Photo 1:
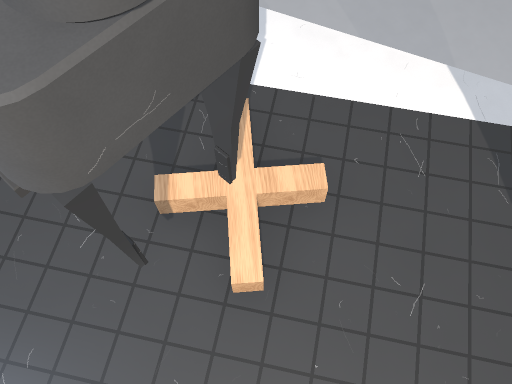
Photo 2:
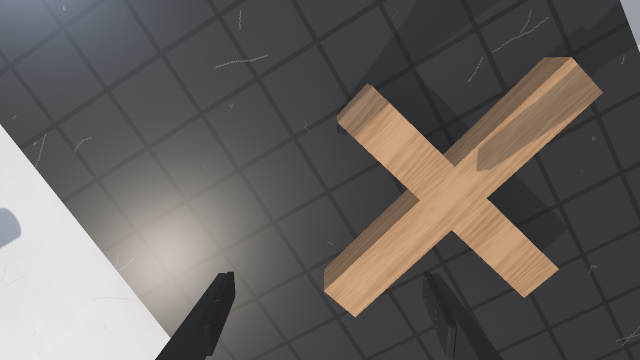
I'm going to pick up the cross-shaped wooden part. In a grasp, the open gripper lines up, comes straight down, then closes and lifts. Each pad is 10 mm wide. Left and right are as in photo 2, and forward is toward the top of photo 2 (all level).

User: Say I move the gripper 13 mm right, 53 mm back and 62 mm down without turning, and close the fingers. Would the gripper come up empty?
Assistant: Yes.

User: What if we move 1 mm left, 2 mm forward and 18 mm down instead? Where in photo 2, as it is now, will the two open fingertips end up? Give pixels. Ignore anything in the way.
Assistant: [242, 256] and [410, 256]

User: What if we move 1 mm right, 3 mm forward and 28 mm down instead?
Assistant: [251, 241] and [409, 241]
